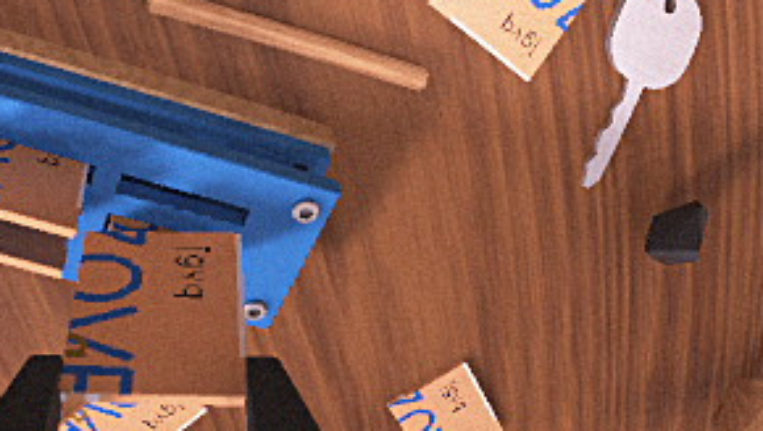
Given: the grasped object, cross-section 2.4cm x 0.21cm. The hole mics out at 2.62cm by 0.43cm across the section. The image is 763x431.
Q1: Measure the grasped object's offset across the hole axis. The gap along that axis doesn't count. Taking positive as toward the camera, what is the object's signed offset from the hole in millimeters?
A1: +14 mm
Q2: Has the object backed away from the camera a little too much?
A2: No
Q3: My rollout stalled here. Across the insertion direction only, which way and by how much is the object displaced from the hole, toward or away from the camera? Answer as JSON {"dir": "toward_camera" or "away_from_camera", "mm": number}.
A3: {"dir": "toward_camera", "mm": 14}
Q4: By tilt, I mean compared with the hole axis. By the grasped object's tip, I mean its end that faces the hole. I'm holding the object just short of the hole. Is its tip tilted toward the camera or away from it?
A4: Toward the camera.
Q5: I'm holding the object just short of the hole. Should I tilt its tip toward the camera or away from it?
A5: Away from the camera.
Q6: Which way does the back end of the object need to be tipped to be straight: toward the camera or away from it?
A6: The back end needs to be tipped toward the camera.
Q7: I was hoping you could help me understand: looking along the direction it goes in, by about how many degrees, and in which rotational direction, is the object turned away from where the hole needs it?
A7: 18° counterclockwise
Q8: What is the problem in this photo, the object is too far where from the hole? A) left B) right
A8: A
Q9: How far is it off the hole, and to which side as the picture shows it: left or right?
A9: 3 mm to the left
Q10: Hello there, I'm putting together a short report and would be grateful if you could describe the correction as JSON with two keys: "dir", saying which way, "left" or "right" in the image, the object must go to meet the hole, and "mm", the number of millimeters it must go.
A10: {"dir": "right", "mm": 3}
